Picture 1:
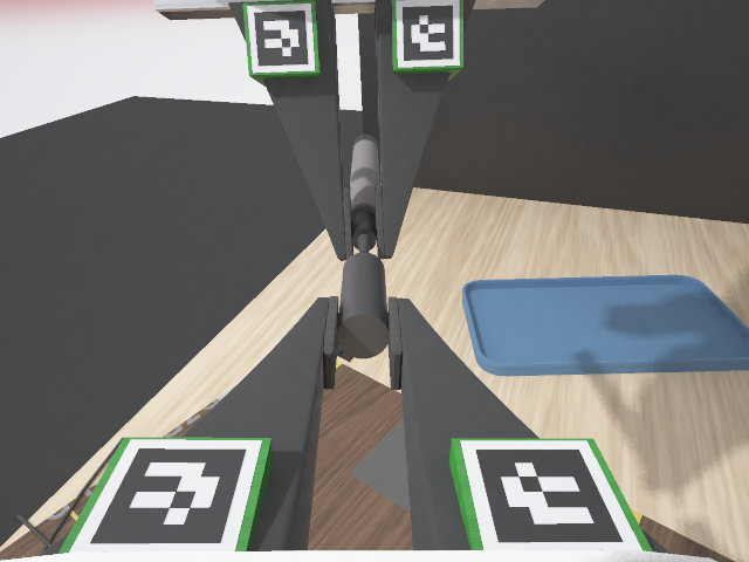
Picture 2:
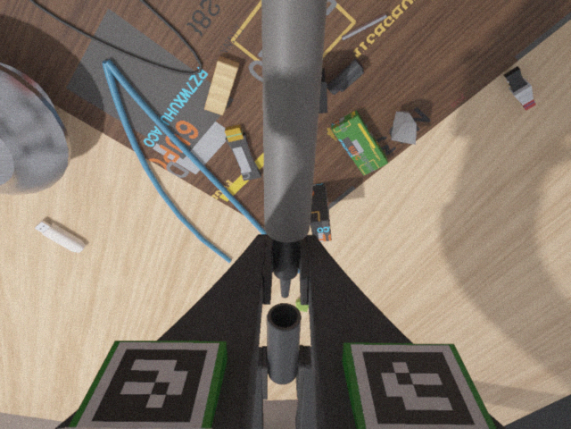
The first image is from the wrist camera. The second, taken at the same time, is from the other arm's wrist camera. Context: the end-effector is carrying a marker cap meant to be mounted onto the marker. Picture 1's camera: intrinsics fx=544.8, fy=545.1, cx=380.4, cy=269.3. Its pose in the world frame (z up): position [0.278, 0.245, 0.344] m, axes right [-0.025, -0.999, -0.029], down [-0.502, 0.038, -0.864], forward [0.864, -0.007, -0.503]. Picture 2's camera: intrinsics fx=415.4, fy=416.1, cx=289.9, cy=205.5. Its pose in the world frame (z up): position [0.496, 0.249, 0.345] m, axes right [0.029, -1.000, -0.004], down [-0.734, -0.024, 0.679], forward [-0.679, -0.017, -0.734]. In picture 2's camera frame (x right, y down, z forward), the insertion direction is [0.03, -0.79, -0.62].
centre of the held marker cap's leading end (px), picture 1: (363, 270)
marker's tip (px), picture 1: (364, 255)
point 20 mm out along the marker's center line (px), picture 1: (363, 291)
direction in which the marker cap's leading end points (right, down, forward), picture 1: [-0.02, -0.43, 0.90]
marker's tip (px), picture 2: (284, 295)
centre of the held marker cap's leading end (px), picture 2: (284, 316)
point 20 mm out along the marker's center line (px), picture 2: (283, 337)
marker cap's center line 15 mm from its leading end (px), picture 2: (283, 345)
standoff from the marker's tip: 9.3 mm
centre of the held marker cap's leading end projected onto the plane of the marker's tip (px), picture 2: (284, 295)
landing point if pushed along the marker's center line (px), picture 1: (364, 255)
